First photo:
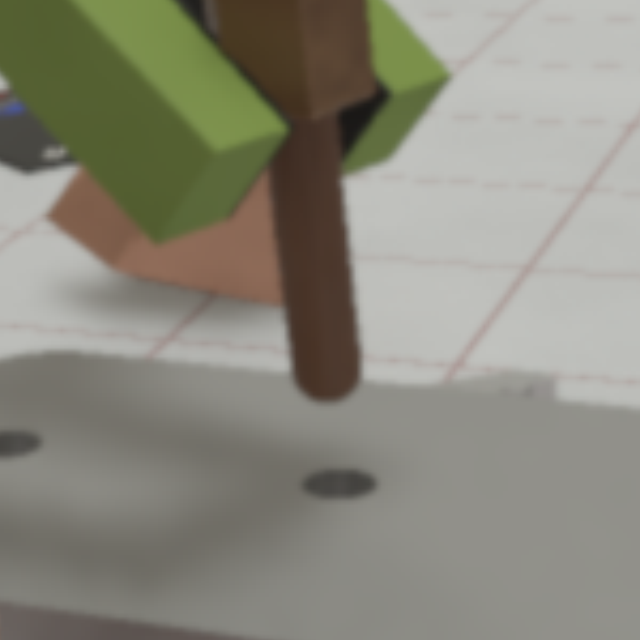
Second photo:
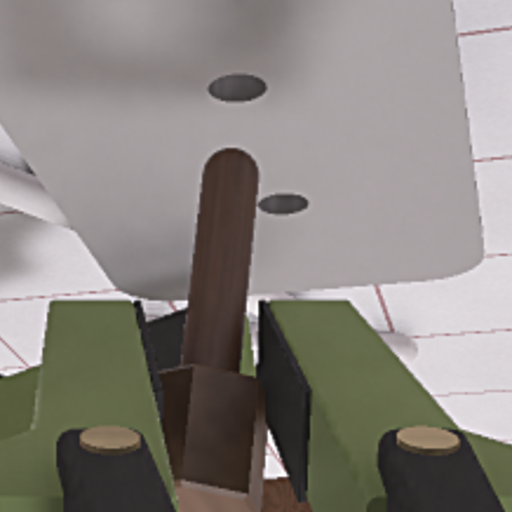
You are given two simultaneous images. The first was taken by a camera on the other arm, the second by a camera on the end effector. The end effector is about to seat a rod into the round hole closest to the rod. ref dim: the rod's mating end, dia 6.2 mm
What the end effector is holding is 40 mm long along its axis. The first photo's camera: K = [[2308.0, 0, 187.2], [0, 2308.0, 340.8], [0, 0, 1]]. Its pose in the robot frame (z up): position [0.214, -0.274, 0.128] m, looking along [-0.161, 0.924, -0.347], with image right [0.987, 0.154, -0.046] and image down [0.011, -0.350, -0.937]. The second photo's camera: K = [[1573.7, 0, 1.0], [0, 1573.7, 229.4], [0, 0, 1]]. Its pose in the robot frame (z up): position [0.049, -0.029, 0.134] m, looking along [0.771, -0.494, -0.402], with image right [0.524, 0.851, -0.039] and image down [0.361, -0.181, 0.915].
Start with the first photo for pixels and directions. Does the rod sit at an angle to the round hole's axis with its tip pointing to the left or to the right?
Right

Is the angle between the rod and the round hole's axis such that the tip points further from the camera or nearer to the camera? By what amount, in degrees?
Further, 5 degrees

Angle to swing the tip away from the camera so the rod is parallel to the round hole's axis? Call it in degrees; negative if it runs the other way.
-5

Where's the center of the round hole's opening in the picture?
[339, 484]

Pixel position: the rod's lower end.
[330, 399]

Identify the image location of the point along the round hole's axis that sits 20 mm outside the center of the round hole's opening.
[333, 265]

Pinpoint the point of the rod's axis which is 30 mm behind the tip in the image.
[292, 65]

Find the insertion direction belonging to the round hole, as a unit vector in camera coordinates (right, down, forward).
[0.05, 0.94, 0.35]

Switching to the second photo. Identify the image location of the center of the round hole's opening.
[237, 88]

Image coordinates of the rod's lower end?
[233, 151]

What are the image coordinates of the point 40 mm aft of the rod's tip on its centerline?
[195, 502]

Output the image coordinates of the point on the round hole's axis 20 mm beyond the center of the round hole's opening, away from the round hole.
[241, 251]

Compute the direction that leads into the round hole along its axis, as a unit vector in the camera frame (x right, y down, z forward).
[0.04, -0.91, 0.40]

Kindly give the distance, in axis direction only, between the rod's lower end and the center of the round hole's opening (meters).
0.0081 m

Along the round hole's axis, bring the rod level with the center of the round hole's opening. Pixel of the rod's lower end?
[232, 87]

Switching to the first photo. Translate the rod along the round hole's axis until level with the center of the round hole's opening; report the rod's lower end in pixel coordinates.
[333, 486]

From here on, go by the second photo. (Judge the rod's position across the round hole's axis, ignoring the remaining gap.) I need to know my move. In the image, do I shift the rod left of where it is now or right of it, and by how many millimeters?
Right of it, 0.6 mm

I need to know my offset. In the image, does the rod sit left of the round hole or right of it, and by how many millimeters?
Left of it, 0.6 mm
